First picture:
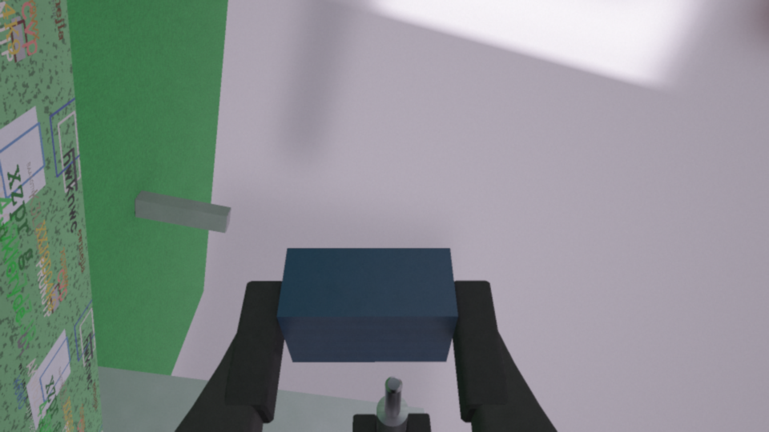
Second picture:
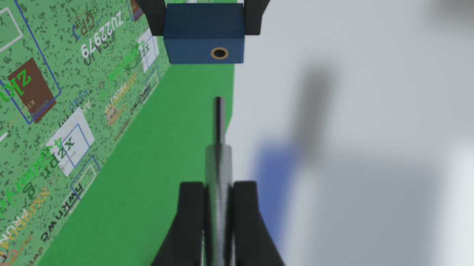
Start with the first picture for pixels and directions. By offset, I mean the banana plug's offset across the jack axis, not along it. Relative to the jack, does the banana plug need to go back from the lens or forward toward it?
Back from the lens, 2 mm.

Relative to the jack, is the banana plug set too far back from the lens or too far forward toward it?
Too far forward toward the lens, 2 mm.

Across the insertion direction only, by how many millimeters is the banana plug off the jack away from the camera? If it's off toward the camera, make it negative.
-2 mm
